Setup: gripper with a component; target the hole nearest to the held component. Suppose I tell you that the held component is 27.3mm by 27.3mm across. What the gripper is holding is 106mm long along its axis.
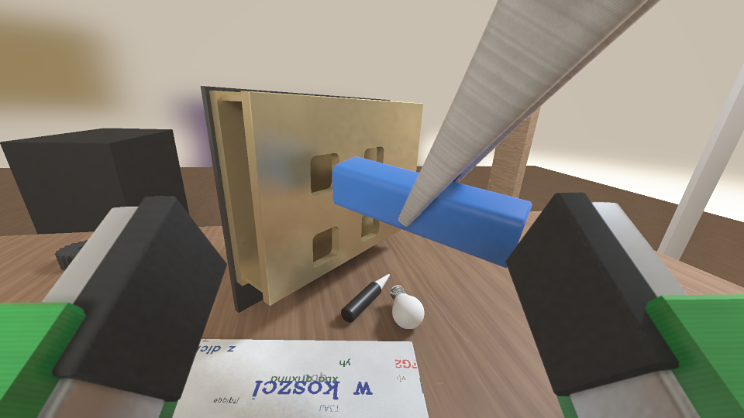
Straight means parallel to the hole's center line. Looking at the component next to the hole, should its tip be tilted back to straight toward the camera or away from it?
Its tip should be tilted back away from the camera.
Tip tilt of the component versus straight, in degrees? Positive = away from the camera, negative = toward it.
-6°
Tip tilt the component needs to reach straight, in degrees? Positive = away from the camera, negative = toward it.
+6°
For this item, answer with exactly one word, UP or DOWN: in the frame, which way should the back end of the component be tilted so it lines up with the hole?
UP
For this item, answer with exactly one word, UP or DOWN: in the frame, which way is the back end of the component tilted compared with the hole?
DOWN
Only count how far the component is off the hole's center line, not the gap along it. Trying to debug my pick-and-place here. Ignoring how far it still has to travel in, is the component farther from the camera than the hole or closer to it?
Closer
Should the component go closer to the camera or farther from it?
Farther
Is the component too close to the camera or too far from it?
Too close
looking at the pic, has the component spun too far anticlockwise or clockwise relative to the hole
anticlockwise
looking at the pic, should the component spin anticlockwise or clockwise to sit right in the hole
clockwise
